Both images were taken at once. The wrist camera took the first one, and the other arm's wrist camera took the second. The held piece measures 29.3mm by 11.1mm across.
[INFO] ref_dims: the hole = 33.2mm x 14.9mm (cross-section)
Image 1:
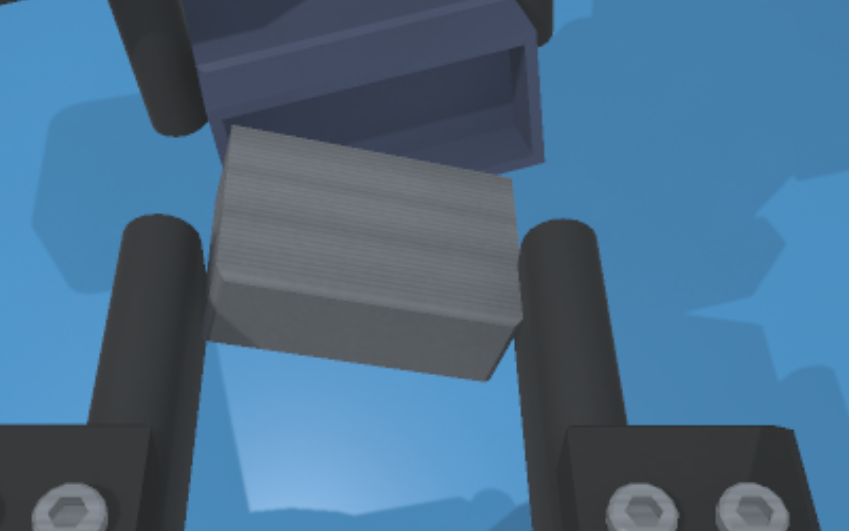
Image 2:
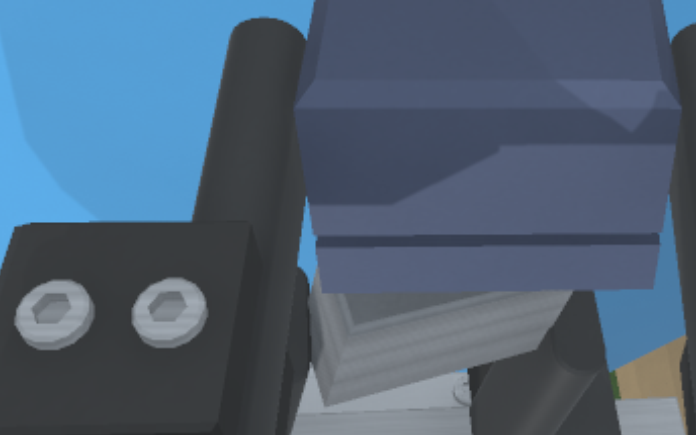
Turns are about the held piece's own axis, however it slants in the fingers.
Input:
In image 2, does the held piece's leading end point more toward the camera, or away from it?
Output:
toward
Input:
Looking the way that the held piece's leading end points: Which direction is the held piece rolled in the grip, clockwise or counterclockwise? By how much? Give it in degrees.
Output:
clockwise, 14 deg
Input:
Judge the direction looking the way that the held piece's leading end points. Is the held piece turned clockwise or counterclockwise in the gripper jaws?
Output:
clockwise
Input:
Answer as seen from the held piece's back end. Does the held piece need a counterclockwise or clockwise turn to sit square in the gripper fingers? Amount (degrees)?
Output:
counterclockwise, 14 deg
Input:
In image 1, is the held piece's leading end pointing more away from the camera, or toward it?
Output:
away
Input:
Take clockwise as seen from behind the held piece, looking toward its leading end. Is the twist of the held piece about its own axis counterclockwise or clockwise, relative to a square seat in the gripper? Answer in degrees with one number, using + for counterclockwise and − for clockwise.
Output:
-14
